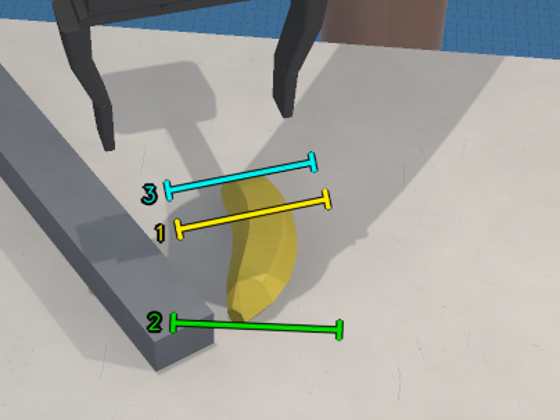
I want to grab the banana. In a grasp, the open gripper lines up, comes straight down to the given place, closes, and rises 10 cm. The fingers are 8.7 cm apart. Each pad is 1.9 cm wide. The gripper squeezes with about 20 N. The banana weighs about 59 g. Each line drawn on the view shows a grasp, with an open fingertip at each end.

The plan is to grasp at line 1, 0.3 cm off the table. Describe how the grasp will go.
It's held firmly, and lifts cleanly.
